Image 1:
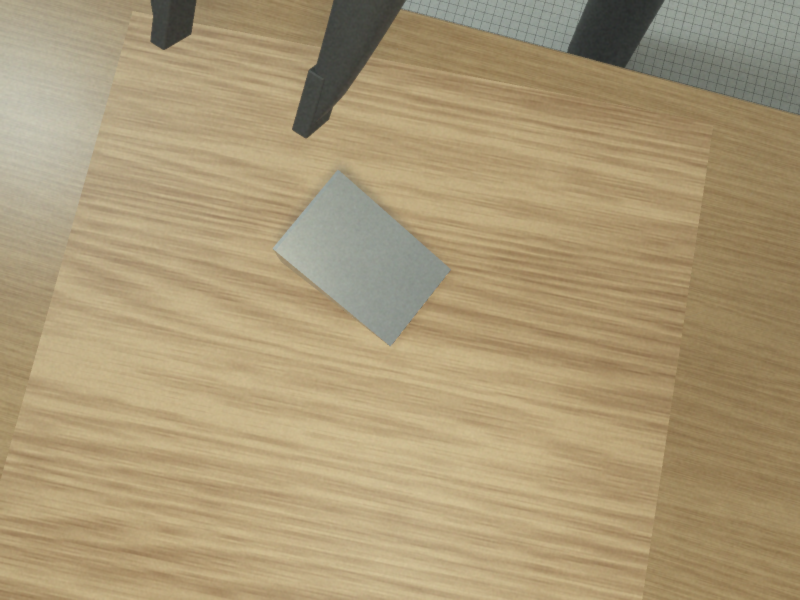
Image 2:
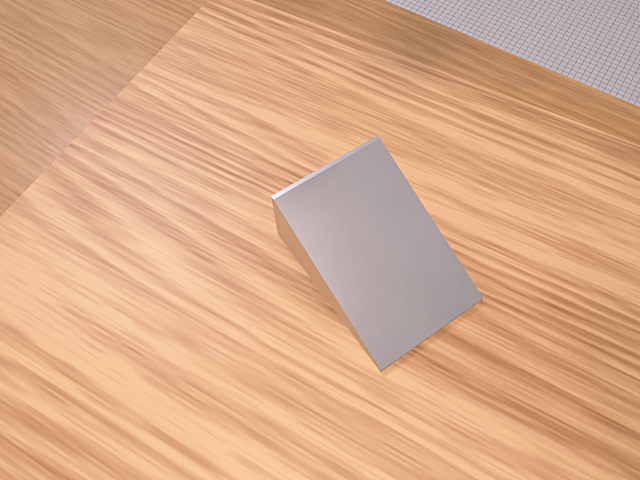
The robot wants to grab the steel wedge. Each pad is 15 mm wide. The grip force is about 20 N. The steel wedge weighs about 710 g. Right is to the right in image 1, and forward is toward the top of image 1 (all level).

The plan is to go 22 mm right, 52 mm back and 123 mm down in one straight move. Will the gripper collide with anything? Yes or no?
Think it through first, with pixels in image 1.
Path of the gripper's tip: [240, 81] to [322, 272]
Height above the table: 174 mm to 51 mm
Nothing is in the way.
Answer: No
